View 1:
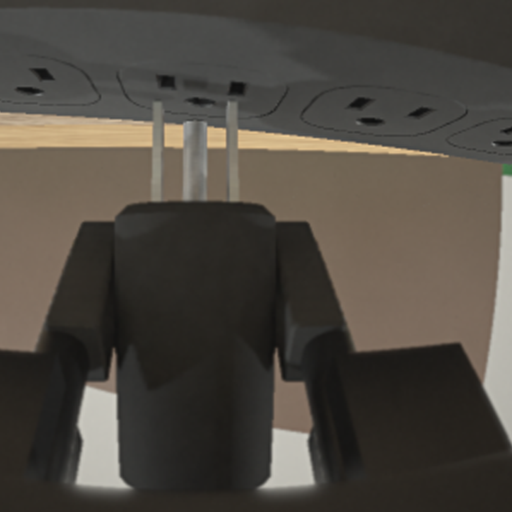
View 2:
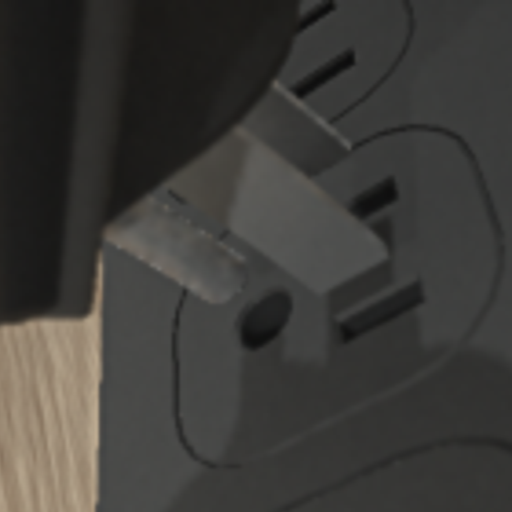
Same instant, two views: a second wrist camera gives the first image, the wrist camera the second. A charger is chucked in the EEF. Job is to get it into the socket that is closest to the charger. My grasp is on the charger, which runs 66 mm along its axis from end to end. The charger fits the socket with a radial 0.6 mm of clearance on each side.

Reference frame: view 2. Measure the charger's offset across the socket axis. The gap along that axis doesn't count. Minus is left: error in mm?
1.0 mm

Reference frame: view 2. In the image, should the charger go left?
Yes

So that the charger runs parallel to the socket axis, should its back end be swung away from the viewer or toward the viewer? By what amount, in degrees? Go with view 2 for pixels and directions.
5° away

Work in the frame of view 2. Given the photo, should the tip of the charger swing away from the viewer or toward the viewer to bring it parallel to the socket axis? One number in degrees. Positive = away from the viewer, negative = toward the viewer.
-5

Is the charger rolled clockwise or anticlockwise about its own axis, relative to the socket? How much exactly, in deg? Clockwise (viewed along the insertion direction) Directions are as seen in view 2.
1° anticlockwise
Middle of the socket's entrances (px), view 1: (201, 94)
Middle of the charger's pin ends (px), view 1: (195, 112)
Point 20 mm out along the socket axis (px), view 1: (192, 198)
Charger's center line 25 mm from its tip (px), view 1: (195, 247)
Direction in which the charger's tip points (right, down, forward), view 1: [0.00, -0.99, 0.11]
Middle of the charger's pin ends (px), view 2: (286, 247)
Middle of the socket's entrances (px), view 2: (316, 285)
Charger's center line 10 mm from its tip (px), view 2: (192, 180)
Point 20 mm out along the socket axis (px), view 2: (114, 144)
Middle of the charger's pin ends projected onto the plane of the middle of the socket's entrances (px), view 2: (321, 275)
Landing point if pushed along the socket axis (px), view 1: (197, 92)

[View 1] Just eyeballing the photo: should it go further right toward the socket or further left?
It should go further right.

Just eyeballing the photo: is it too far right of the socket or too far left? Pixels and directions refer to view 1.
It's too far left.
